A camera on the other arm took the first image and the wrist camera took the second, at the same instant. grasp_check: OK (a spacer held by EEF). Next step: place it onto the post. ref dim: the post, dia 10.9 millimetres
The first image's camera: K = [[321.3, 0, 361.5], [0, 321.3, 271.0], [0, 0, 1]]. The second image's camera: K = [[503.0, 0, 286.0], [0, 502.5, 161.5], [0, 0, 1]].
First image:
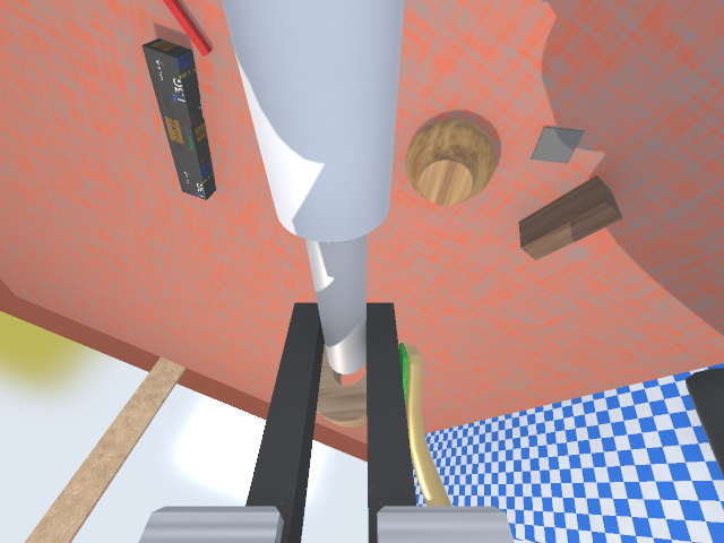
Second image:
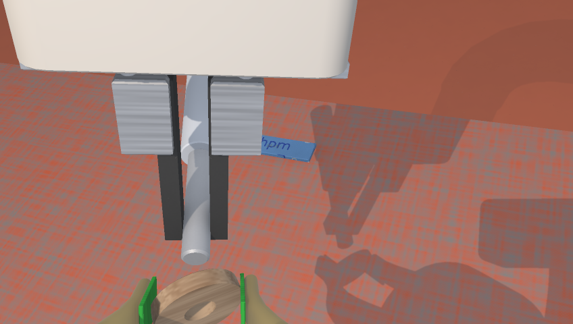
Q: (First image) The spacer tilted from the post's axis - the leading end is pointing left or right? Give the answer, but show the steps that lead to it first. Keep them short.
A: Leading end at (349, 368)
10 mm back along its center line: (360, 379)
If it were straight, that would be at (350, 380)
The difference has a component of 10.2 px right
At about 2.88 px/mm, that's 10.2 / 2.88 = 3.5 mm
Its tail end leans asin(3.5 / 10) = 20° that way, so its leading end points left
Answer: Left
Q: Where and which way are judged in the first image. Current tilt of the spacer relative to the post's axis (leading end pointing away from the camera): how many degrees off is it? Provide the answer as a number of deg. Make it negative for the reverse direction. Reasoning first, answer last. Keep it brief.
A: Leading end at (349, 368)
10 mm back along its center line: (360, 379)
If it were straight, that would be at (350, 380)
The difference has a component of 1.2 px closer to the camera
At about 2.8 px/mm, that's 1.2 / 2.8 = 0.4 mm
Its tail end leans asin(0.4 / 10) = 2° that way, so its leading end points farther from the camera
Answer: 2
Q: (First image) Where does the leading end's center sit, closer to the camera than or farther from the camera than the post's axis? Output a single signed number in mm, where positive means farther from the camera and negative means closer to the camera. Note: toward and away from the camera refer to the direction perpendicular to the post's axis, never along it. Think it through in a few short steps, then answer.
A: The first image: leading end at (349, 368), post at (347, 357)
The second image: leading end at (194, 295), post at (195, 259)
Let g be the gap along the axis, d the offset away from the first image's camera, and s the offset to the right in the first image
s ≈ 0.5 mm
In the first image it looks 3.4 mm out along the axis: 0.44 g - 0.9 d = 3.4
In the second image it looks 13.2 mm out along the axis: 0.85 g + 0.52 d + 0.02 s = 13.2
Solving: g = 13.7 mm, d = 2.9 mm
Answer: 2.9
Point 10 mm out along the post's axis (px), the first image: (348, 372)
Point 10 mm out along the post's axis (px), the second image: (194, 282)
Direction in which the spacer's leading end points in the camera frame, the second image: [-0.43, -0.69, 0.59]
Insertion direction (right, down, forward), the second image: [-0.08, -0.74, 0.67]
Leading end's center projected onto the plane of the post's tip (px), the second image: (196, 263)
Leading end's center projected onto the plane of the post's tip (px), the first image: (347, 347)
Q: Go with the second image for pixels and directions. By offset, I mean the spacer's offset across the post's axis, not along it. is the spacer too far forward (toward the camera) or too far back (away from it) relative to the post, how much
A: too far back, 3.0 mm
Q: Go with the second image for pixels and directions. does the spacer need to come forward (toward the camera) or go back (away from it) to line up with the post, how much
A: forward, 3.0 mm
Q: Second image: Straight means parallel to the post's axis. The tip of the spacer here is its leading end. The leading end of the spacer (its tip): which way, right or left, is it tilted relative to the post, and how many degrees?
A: Left, 21°
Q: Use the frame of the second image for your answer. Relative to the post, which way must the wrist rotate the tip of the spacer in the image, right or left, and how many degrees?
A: Right, 21 degrees
